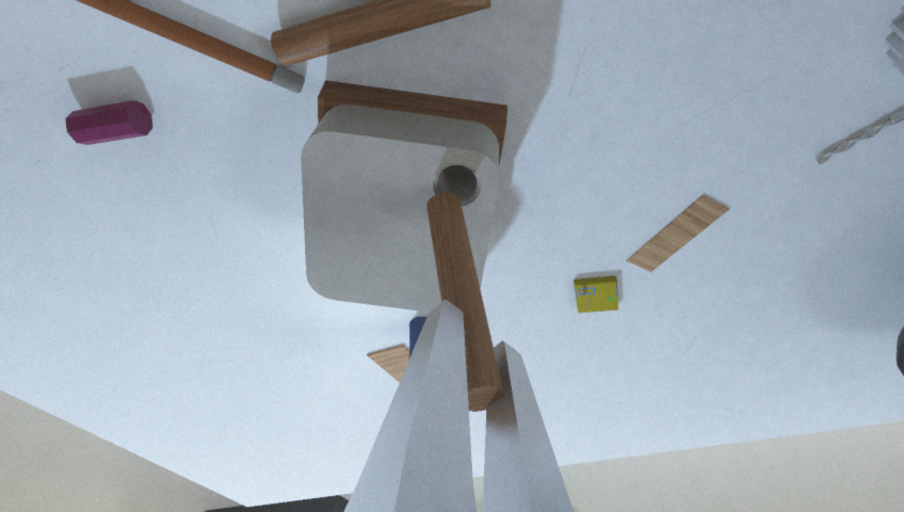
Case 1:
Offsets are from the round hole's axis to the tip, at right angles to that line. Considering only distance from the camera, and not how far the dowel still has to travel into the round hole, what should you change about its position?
Move it closer to the camera
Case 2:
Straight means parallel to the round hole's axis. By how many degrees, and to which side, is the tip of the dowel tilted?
13° to the left
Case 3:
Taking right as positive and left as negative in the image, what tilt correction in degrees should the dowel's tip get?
13°
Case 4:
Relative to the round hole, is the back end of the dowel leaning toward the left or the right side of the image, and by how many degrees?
Toward the right side, 13 degrees
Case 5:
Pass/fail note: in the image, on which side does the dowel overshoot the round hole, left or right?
Left
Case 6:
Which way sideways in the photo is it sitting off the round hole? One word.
left
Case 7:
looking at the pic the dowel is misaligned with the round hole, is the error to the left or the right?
to the left
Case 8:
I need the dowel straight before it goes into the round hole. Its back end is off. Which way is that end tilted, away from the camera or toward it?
Away from the camera.
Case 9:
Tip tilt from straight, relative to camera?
10° toward the camera.
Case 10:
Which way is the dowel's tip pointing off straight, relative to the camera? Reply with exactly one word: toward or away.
toward
